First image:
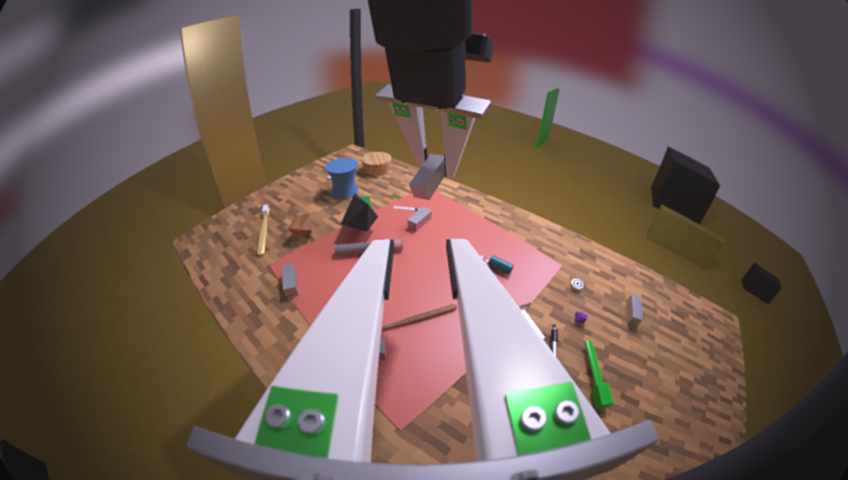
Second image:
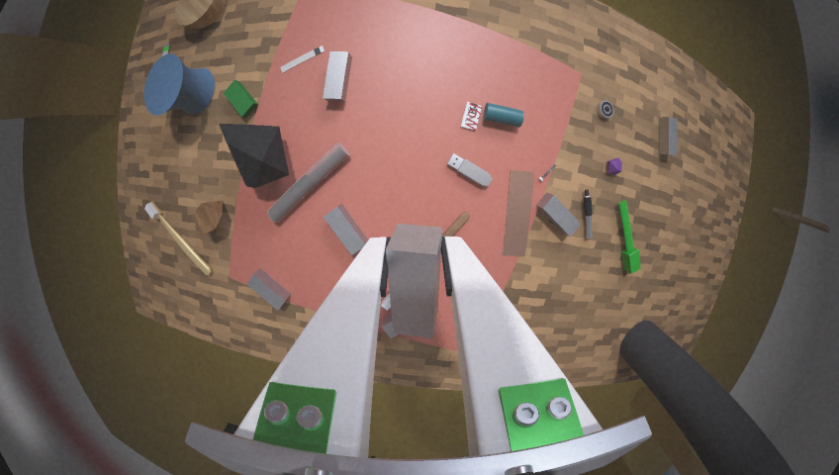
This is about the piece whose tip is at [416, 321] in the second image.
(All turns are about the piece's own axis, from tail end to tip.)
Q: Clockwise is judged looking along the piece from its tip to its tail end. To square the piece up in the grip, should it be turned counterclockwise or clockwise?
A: clockwise
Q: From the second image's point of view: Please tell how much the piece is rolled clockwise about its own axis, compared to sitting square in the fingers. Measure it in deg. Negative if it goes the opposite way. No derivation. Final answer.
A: 10.4
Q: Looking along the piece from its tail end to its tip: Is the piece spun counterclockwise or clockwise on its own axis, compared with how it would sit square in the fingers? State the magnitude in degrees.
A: 10.4° clockwise
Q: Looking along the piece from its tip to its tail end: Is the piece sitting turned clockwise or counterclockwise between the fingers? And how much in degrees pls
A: 10.4° counterclockwise
